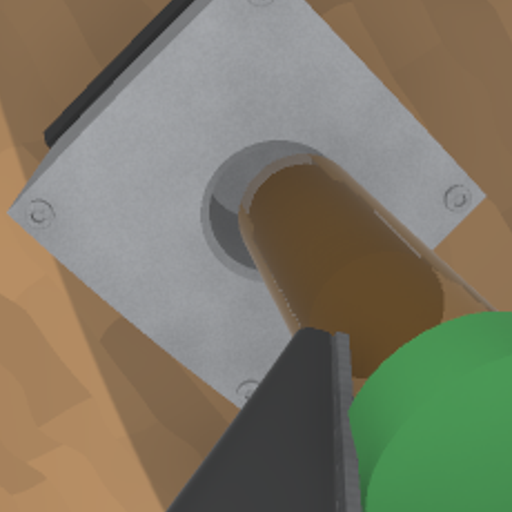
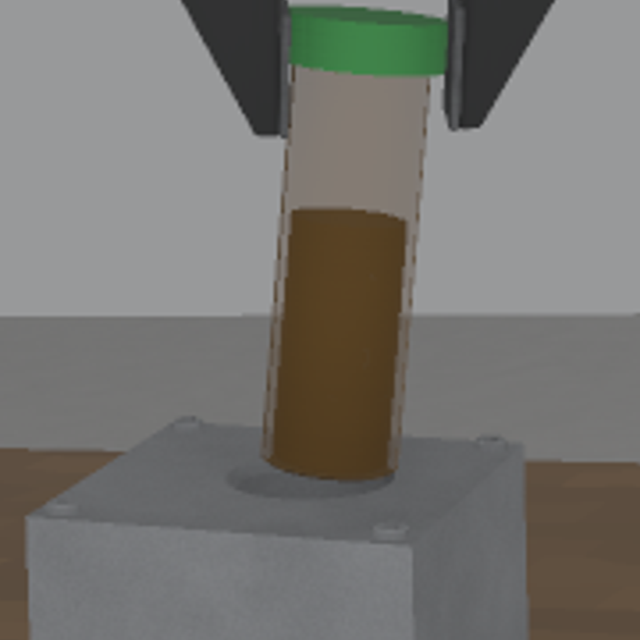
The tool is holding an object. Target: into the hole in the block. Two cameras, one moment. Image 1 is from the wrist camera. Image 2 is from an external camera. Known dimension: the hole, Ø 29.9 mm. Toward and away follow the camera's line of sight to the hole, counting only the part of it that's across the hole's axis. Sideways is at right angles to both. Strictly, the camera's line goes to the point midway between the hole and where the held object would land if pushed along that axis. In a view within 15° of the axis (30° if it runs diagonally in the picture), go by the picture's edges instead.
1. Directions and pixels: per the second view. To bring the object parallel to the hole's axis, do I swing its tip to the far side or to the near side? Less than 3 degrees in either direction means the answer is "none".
none
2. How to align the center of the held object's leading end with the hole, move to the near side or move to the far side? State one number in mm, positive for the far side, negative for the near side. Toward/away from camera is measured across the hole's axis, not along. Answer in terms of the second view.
-2.8
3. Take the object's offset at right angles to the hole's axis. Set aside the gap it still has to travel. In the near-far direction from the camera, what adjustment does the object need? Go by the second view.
Move it nearer the camera.
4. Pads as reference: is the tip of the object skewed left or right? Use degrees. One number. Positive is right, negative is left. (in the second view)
-6
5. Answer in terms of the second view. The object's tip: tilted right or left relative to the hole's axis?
left
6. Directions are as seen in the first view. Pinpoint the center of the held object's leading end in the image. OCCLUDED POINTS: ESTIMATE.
(298, 212)
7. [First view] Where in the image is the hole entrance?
(276, 214)
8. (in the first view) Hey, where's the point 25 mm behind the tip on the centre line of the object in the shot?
(332, 256)
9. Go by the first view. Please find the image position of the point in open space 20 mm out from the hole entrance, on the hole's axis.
(289, 246)
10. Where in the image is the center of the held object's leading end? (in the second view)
(329, 465)
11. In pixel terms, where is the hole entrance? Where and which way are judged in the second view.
(310, 477)
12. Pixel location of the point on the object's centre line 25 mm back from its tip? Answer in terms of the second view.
(339, 342)
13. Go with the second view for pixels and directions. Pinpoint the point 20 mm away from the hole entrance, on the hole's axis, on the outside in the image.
(307, 377)
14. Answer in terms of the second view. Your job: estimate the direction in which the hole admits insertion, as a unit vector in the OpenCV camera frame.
[0.03, 1.00, 0.08]
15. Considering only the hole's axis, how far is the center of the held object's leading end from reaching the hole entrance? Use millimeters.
1.5 mm
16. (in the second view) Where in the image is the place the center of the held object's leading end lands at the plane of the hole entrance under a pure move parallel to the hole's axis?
(329, 473)
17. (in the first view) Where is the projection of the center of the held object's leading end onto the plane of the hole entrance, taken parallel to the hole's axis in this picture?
(297, 209)
